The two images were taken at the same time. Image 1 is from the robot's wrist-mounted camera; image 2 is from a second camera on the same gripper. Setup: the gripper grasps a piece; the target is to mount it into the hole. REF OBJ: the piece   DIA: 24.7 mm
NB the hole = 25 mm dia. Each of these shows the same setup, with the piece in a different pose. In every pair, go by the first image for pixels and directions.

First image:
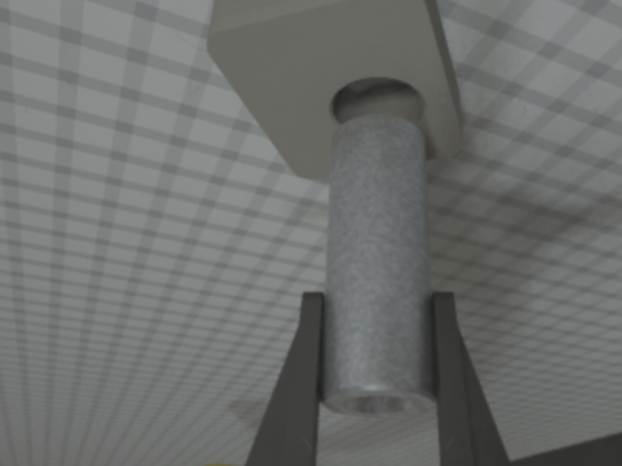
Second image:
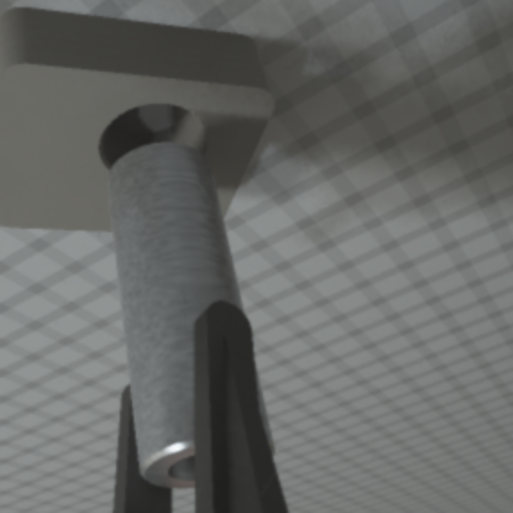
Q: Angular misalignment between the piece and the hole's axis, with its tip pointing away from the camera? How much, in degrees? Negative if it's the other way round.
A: 0.0
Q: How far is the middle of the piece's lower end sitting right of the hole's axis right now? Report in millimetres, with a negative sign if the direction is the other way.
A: 0.0
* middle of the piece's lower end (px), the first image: x=378, y=145
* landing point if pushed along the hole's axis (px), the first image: x=378, y=111

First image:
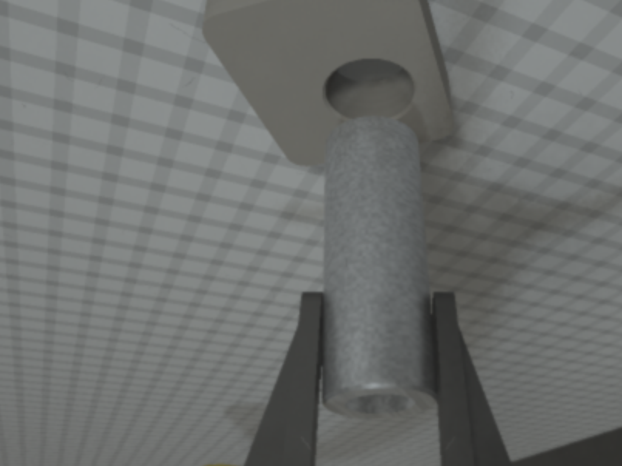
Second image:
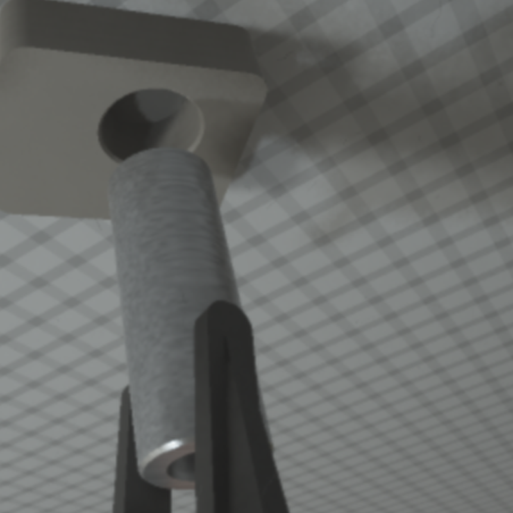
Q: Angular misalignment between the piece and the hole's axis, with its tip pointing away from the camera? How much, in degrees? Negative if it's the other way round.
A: 0.0
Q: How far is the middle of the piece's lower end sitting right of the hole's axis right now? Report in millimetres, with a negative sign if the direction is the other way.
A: 0.0
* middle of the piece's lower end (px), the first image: x=371, y=147
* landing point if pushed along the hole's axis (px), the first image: x=370, y=93

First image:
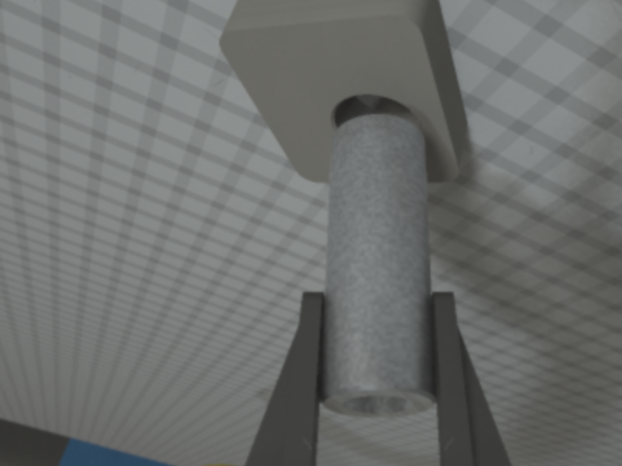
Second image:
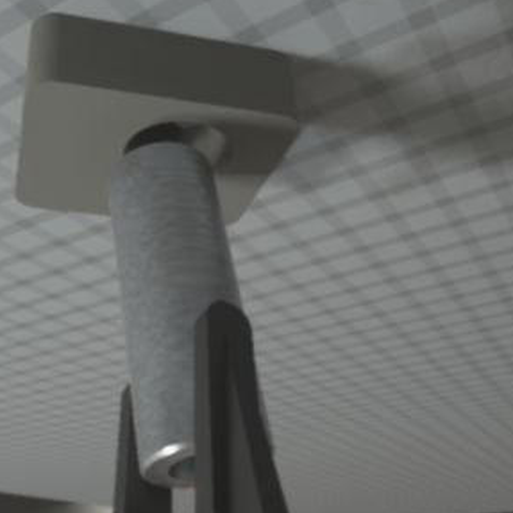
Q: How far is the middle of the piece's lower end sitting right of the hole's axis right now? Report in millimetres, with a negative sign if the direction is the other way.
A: 1.5
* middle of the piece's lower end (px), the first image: x=378, y=145
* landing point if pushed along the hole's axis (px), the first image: x=386, y=113

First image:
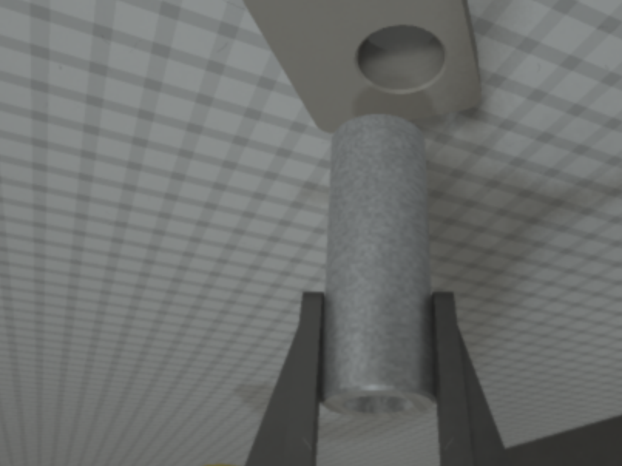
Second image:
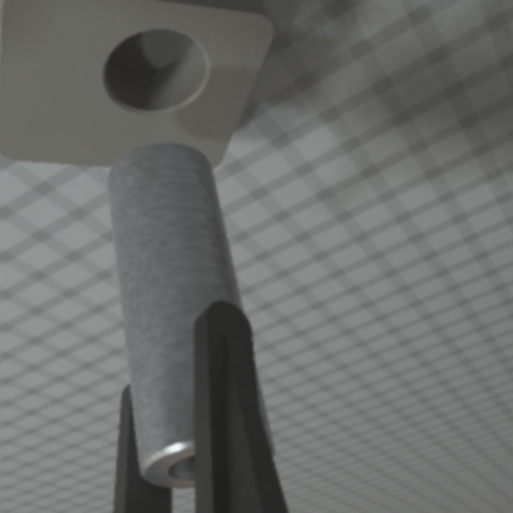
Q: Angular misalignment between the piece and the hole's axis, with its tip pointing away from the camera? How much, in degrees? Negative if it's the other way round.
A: 0.0
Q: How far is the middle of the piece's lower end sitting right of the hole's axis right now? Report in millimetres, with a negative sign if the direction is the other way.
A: -6.6
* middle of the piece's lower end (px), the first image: x=378, y=145
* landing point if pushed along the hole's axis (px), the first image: x=378, y=62
